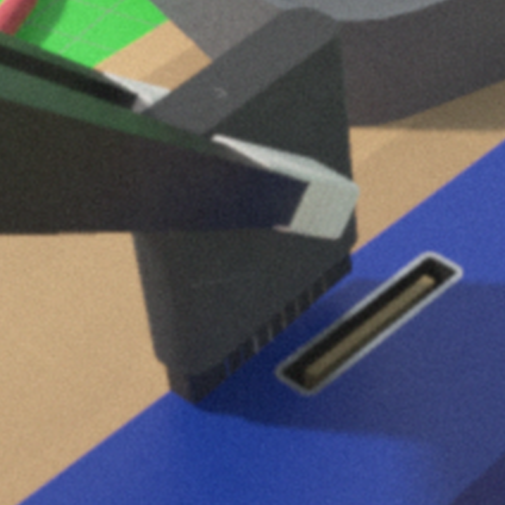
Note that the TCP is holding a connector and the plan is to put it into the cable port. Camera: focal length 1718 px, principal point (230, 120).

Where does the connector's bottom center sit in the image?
(263, 327)
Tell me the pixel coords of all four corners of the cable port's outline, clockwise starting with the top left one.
(278, 372), (429, 254), (459, 271), (308, 392)
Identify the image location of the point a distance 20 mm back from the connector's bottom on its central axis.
(249, 223)
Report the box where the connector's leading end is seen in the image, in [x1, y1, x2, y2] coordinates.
[166, 254, 355, 407]
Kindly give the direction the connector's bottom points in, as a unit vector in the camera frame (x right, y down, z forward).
[0.11, 0.78, 0.62]
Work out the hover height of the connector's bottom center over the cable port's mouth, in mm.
3 mm
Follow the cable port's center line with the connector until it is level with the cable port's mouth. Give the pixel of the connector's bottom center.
(263, 341)
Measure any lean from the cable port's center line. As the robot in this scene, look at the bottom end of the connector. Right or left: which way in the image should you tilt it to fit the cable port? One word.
left
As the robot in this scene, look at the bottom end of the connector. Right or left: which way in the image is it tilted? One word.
right
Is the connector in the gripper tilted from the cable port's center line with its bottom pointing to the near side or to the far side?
far side
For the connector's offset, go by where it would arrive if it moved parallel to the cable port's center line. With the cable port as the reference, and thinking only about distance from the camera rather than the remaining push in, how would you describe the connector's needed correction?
Further from the camera
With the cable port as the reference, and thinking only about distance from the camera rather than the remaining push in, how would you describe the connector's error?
Closer to the camera than the target
